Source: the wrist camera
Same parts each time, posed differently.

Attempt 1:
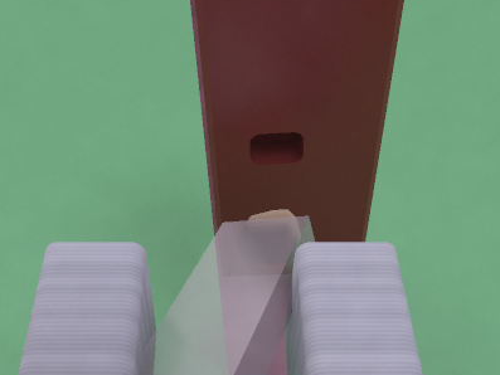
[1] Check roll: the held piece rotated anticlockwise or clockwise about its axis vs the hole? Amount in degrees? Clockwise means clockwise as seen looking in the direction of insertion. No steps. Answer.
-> anticlockwise, 16°

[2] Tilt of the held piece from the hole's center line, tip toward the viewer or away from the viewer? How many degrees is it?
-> away, 11°

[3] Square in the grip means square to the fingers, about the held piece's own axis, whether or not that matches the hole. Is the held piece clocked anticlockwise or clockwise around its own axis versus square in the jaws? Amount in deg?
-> anticlockwise, 19°

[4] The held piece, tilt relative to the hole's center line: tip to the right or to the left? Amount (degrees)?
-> right, 19°

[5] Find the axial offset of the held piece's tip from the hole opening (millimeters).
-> 9.8 mm

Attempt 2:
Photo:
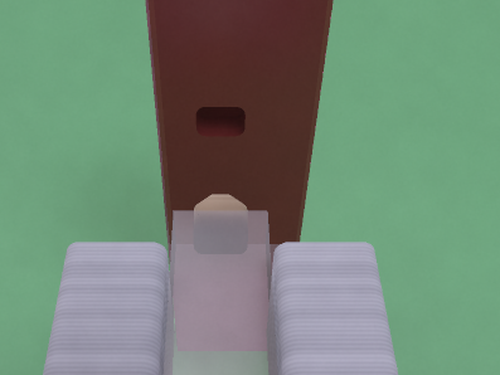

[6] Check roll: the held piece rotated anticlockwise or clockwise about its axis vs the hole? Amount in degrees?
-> 0°

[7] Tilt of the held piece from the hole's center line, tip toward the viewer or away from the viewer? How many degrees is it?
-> 0°

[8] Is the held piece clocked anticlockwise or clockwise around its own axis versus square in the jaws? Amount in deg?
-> 0°

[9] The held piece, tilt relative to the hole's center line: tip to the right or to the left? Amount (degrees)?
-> 0°

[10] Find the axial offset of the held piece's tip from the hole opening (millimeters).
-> 19.5 mm
